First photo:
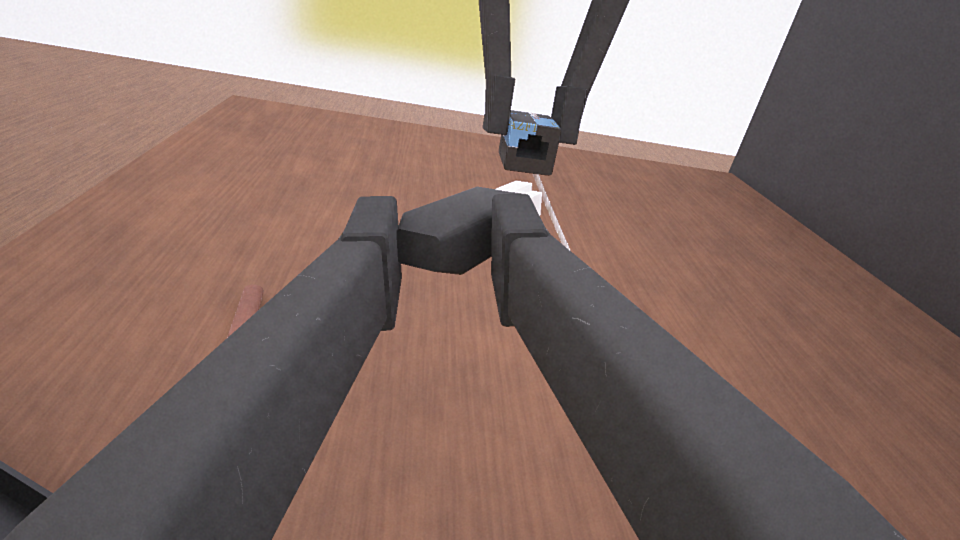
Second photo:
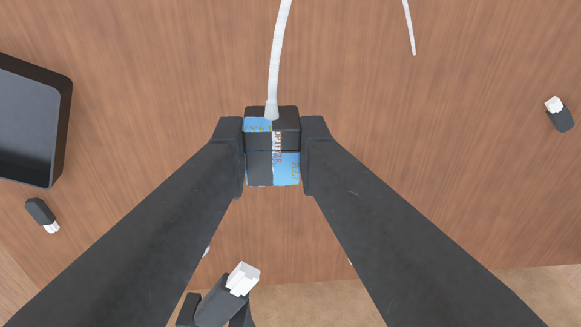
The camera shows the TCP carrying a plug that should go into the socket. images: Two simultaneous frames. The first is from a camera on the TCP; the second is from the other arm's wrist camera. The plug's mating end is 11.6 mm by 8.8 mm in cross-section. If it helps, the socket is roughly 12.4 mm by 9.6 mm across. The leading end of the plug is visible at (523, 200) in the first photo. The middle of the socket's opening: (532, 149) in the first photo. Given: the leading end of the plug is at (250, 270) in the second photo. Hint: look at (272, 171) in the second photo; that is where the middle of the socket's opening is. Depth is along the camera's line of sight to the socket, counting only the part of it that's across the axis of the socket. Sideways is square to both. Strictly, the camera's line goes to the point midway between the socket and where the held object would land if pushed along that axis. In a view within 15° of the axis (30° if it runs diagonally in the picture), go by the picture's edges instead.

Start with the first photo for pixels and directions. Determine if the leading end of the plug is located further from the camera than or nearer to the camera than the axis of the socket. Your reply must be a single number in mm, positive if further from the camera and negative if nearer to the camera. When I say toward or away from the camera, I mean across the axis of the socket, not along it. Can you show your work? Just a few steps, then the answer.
The first photo: leading end at (523, 200), socket at (532, 149)
The second photo: leading end at (250, 270), socket at (272, 171)
Let g be the gap along the axis, d the offset away from the first photo's camera, and s the offset to the right in the first photo
s ≈ -10.1 mm
In the first photo it looks 11.3 mm out along the axis: 0.3 g + 0.95 d + 0.07 s = 11.3
In the second photo it looks 51.3 mm out along the axis: 0.8 g - 0.49 d + 0.34 s = 51.3
Solving: g = 63.8 mm, d = -7.5 mm
So: -7.5
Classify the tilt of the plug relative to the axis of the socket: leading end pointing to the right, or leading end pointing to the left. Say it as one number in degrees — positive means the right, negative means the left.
+25
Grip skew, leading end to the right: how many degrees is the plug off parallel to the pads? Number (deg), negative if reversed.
+33
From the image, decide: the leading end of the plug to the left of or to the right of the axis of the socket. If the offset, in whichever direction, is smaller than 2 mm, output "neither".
left
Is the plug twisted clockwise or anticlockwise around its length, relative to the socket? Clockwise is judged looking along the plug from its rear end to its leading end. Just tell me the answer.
anticlockwise
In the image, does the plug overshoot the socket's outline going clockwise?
No.
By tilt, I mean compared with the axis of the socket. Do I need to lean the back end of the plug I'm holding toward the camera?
No.
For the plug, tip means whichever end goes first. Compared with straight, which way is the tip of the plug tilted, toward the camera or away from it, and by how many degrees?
Away from the camera, 22°
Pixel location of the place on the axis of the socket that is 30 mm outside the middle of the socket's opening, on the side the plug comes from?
(545, 172)
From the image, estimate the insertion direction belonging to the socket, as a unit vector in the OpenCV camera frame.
[-0.06, -0.47, 0.88]
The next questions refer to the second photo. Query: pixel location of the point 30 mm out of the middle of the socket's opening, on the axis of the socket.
(273, 223)
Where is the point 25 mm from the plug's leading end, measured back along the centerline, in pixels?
(227, 296)
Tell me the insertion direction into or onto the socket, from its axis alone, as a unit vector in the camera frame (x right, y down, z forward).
[0.02, -0.82, -0.58]
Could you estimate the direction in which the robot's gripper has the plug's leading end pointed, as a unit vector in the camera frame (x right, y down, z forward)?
[0.56, -0.71, -0.42]
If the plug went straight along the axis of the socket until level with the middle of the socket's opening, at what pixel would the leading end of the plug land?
(241, 172)
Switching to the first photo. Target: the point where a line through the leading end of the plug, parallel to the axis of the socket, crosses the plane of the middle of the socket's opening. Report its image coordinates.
(501, 144)
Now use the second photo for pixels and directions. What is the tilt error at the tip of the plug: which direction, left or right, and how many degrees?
Right, 33°
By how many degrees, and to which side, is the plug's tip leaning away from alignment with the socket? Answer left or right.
33 degrees, right
